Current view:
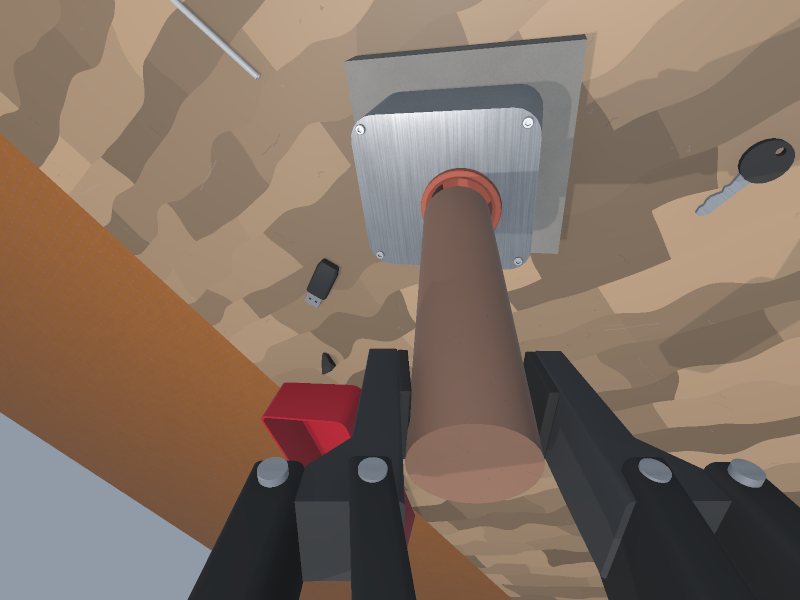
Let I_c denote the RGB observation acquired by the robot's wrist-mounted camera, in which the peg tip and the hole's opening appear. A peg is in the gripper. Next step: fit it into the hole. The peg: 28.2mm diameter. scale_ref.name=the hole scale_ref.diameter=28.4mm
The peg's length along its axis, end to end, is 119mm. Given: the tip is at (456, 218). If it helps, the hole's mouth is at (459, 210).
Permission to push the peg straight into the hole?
No. Swing the peg's back end 10 deg left and 5 deg away from the camera, pivoting on its tip. Move the peg 1.6 mm away from the camera. Then slide it straight in.

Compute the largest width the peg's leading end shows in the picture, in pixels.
66 px

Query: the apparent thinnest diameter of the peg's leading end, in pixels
60 px

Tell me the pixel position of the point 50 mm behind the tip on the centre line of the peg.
(460, 281)

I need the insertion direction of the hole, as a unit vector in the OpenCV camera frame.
[0.27, -0.61, 0.74]

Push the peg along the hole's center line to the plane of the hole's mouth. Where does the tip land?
(460, 207)

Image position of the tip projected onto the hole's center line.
(455, 221)

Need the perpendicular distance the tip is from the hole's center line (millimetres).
1.6 mm
